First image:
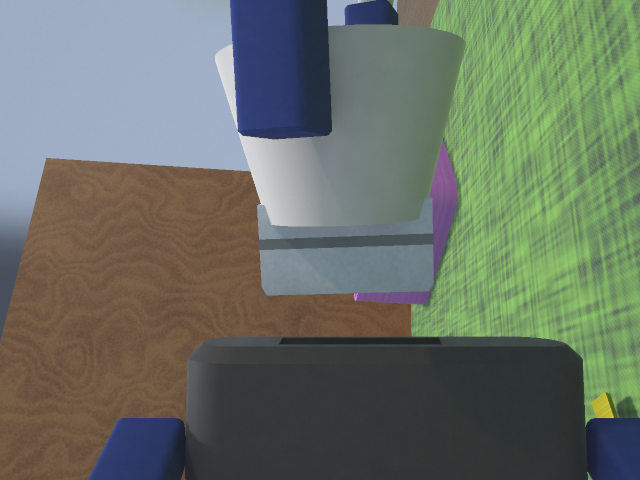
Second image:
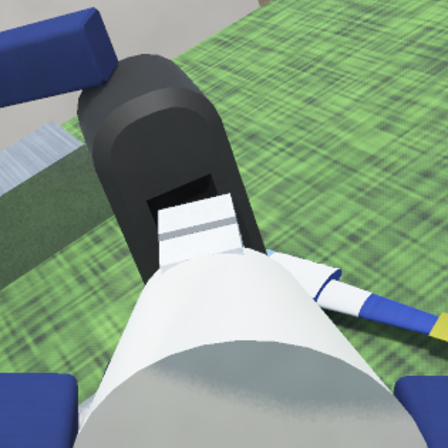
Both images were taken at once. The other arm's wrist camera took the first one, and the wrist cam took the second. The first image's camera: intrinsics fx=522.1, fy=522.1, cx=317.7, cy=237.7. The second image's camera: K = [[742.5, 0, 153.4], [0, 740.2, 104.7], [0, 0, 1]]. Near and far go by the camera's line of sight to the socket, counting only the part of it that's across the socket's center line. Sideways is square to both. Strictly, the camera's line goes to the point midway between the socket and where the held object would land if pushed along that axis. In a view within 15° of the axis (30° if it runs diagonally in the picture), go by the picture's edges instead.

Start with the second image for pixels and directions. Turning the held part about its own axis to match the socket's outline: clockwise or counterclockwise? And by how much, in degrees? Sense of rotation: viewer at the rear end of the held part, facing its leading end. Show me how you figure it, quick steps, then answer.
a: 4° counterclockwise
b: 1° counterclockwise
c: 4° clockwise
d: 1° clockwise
Across its leading end, its midline runs from (184, 286) to (248, 271)
Matched to the socket, that would run from (184, 288) to (248, 269)
So it's rolled about 4° clockwise
=> a
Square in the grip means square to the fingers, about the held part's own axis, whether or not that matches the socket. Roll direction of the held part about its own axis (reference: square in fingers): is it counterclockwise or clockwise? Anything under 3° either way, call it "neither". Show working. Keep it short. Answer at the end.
Across its leading end, its midline runs from (184, 286) to (248, 271)
Square in the fingers, that would run from (183, 278) to (249, 279)
So it's rolled about 16° counterclockwise
=> counterclockwise
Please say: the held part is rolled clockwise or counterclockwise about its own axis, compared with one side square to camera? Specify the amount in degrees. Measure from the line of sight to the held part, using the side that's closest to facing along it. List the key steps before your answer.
Across its leading end, its midline runs from (184, 286) to (248, 271)
Square to the camera, that would run from (183, 283) to (249, 274)
So it's rolled about 6° counterclockwise
=> counterclockwise, 6°
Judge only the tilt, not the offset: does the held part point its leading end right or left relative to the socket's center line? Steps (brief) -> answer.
Leading end at (216, 279)
20 mm back along its center line: (231, 383)
If it were straight, that would be at (269, 376)
The difference has a component of 36.0 px left
At about 9.03 px/mm, that's 36.0 / 9.03 = 4.0 mm
Its rear end leans asin(4.0 / 20) = 12° that way, so its leading end points right
=> right
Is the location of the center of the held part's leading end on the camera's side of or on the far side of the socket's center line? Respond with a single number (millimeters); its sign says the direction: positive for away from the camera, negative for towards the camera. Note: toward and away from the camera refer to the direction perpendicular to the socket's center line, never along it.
-2.6
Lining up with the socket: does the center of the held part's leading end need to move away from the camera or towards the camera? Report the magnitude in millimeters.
away, 2.6 mm
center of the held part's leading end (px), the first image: (347, 287)
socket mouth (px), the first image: (363, 340)
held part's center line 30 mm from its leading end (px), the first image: (340, 95)
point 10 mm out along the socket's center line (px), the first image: (363, 278)
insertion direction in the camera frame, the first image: [0.00, 1.00, -0.09]
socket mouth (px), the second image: (206, 260)
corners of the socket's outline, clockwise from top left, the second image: (146, 200), (210, 173), (261, 314), (202, 340)
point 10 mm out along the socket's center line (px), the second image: (227, 298)
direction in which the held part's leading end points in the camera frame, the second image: [-0.01, -0.36, 0.93]
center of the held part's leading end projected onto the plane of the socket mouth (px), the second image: (199, 247)
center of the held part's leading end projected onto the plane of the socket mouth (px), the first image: (347, 341)
